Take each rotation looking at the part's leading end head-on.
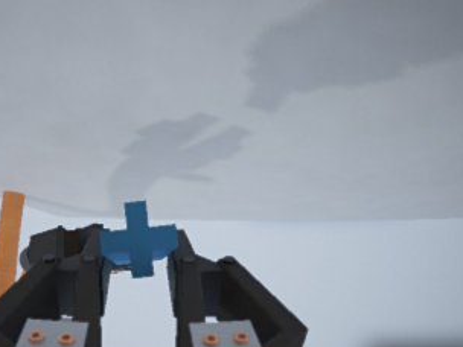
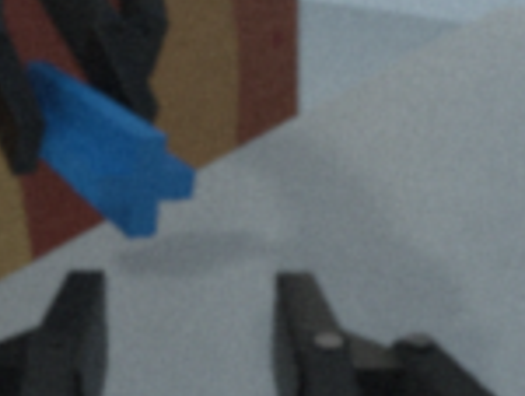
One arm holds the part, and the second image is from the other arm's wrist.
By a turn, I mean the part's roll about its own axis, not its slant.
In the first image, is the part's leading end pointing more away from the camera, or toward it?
away
